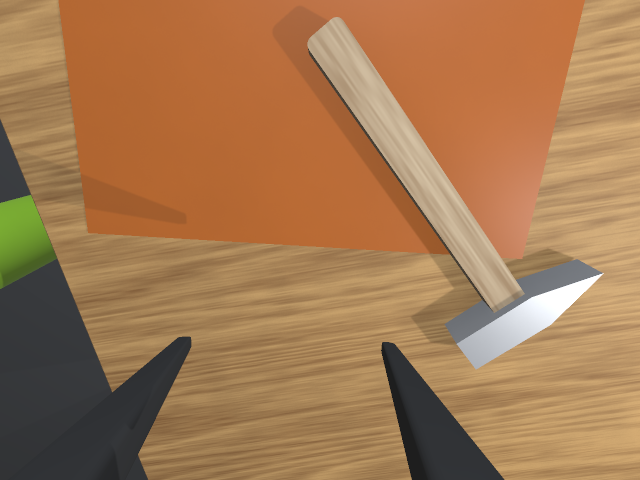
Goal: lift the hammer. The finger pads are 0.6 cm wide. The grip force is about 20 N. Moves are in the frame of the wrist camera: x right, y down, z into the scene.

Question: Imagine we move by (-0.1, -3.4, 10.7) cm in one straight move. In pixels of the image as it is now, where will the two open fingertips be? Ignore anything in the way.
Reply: (242, 251) and (356, 254)

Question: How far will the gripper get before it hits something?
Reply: About 9.7 cm

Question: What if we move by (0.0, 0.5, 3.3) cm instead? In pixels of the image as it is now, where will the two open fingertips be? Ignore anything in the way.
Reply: (213, 333) and (370, 337)

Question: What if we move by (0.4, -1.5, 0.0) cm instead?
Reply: (201, 304) and (391, 309)

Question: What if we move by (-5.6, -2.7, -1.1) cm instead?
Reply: (37, 280) and (242, 286)

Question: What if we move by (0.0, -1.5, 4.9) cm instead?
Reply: (221, 290) and (367, 294)

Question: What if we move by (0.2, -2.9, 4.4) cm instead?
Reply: (223, 264) and (372, 268)

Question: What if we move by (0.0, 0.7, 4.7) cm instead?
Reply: (220, 332) and (367, 336)

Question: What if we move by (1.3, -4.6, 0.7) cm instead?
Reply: (227, 230) and (409, 236)
